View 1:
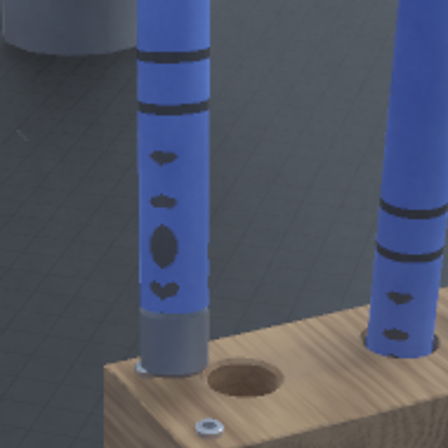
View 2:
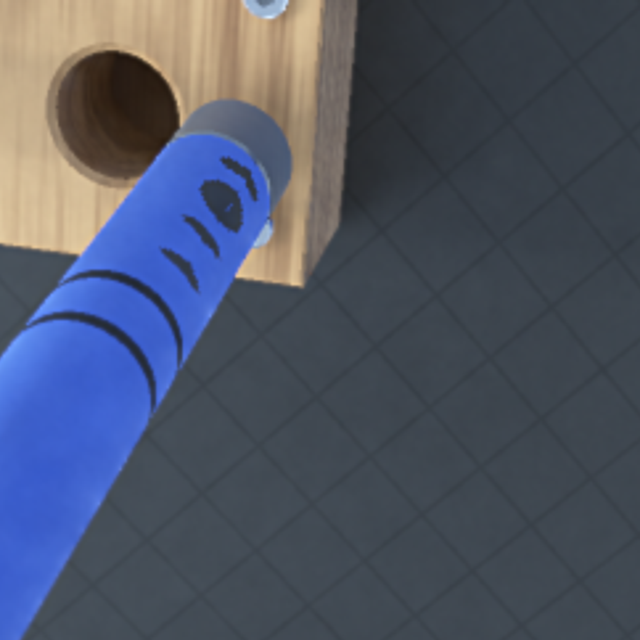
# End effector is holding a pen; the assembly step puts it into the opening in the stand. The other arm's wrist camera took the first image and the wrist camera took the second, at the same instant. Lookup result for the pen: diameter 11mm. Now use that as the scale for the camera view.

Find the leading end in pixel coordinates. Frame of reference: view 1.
(174, 369)

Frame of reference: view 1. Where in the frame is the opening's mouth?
(243, 377)

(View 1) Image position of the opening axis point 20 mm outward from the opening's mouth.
(248, 268)

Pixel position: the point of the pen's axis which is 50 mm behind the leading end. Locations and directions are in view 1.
(173, 61)

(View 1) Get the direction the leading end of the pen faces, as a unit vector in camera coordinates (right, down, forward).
[0.05, 0.94, 0.33]

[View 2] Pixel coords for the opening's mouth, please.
(116, 116)

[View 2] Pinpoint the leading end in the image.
(237, 154)

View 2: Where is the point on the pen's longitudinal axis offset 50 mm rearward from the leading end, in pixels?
(84, 378)

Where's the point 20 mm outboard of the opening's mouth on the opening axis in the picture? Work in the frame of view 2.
(66, 151)

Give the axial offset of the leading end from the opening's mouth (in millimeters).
3.8 mm

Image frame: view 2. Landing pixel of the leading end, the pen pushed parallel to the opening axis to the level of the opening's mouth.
(243, 147)

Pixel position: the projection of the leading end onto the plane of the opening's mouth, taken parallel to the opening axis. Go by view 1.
(173, 389)

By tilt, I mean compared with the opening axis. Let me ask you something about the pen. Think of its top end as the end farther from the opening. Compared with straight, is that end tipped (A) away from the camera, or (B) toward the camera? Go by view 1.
A

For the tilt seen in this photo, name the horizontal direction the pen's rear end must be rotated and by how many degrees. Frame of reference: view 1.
Right, 2.0°

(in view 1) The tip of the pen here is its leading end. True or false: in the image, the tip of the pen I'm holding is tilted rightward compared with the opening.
True

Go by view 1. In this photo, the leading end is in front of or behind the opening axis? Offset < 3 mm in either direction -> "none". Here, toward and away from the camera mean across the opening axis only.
In front

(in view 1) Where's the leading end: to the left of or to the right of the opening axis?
Left

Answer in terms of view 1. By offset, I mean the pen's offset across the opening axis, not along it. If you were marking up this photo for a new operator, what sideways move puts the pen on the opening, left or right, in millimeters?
Right, 11.2 mm
